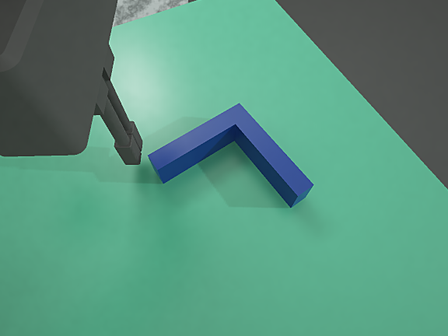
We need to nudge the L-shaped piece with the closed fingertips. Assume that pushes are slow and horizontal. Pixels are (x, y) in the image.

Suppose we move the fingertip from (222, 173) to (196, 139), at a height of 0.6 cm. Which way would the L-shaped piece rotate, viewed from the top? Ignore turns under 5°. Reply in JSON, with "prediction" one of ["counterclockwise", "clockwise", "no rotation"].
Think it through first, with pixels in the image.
In the image, it goes mostly up.
The center of mass is at (233, 151). Projected to the push's height, it's at (232, 155).
The push's line passes left of the center of mass.
Pushing up, left of the center of mass, turns it clockwise.
Answer: {"prediction": "clockwise"}
